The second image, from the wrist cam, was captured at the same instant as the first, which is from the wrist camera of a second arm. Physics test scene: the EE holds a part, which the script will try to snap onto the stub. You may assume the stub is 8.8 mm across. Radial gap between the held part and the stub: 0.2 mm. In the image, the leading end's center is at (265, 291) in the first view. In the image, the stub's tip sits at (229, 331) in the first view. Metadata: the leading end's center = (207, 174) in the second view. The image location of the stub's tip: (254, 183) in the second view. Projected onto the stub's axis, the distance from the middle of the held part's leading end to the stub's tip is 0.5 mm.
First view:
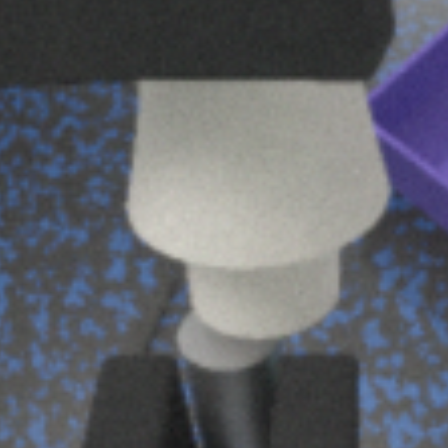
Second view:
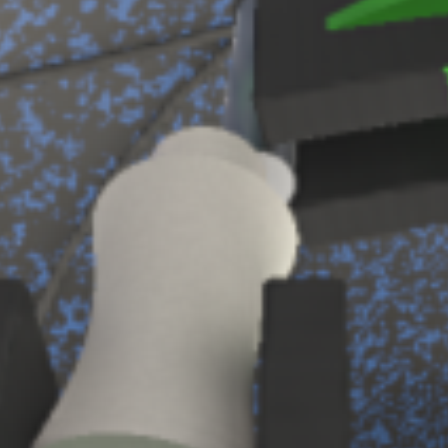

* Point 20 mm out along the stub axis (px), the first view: (201, 127)
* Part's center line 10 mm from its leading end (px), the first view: (258, 195)
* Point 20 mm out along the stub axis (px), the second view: (244, 313)
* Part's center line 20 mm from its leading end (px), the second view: (180, 303)
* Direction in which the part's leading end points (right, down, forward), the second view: [0.02, -0.79, 0.61]
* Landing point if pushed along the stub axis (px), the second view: (207, 171)
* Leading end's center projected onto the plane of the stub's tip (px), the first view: (265, 295)
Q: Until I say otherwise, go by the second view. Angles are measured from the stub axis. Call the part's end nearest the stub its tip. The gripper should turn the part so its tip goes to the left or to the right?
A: So the tip goes to the left.
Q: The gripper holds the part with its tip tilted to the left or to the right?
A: The tip is tilted to the right.
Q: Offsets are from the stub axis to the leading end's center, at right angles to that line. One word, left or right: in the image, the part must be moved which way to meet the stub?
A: right
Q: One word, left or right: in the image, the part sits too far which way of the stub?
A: left
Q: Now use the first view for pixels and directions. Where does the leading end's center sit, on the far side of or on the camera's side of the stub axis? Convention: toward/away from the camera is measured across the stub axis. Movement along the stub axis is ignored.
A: Far side
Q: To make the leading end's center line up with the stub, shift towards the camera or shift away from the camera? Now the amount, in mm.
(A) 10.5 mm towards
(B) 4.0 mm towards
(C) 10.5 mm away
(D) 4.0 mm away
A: B
